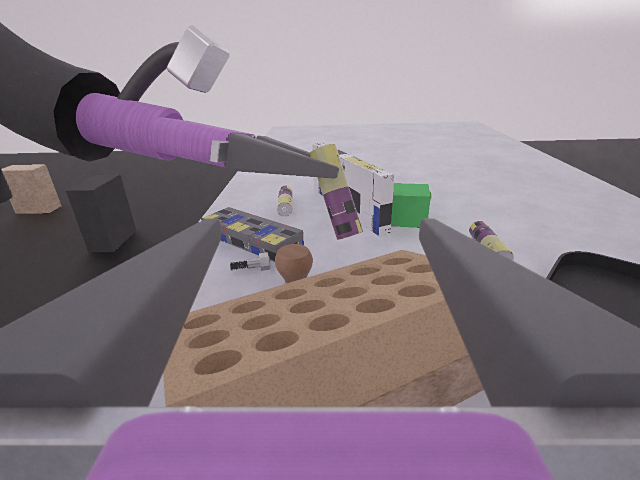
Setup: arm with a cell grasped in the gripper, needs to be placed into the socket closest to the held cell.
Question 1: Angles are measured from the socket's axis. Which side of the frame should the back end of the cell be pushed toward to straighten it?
Right
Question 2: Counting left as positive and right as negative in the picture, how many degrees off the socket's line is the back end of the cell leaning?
9.2°
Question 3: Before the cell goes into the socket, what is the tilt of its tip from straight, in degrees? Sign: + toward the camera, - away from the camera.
+9.0°
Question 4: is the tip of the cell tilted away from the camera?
no
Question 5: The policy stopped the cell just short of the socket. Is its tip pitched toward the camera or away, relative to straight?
Its tip is pitched toward the camera.
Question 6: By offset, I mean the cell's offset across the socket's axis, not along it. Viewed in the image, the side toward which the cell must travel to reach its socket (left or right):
Right
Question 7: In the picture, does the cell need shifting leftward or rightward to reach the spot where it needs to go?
It needs shifting rightward.
